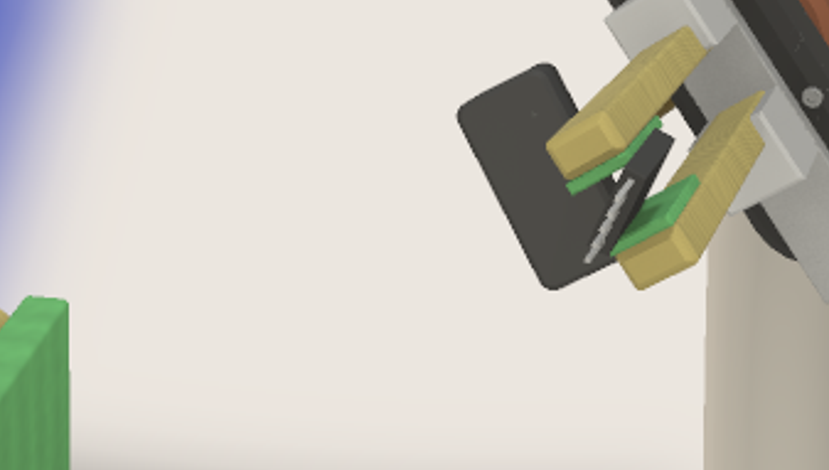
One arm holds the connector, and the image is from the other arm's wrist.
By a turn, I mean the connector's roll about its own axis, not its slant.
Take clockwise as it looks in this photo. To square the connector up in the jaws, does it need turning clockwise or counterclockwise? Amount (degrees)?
Clockwise, 31°
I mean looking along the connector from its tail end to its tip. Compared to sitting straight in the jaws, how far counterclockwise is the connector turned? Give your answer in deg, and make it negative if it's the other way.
-31
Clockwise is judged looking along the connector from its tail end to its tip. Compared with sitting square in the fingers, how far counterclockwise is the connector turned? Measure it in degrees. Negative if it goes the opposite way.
-31
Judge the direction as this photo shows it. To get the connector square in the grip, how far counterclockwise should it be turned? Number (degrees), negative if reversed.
-31
